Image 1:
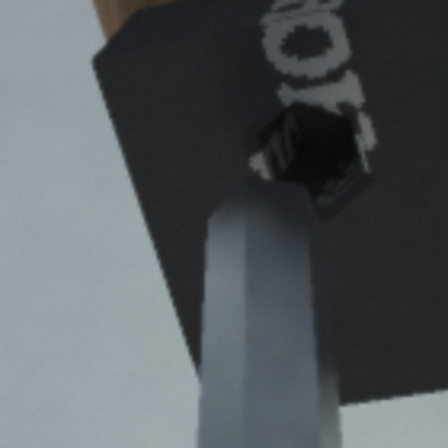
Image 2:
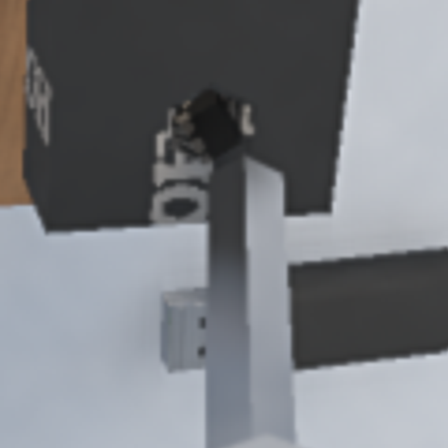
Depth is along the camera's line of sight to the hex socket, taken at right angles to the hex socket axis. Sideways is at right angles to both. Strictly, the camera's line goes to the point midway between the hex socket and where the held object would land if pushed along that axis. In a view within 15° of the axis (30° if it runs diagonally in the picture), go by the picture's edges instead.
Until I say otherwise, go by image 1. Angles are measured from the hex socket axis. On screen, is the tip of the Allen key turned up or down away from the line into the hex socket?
down
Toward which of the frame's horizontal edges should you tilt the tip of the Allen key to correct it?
Toward the top edge
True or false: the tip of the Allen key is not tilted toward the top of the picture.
True
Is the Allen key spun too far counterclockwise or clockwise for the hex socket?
Counterclockwise
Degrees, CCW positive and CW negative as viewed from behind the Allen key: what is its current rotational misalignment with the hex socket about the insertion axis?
4°
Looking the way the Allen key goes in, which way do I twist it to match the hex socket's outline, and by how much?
Clockwise, 4°
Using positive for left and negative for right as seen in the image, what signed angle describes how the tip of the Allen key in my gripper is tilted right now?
15°
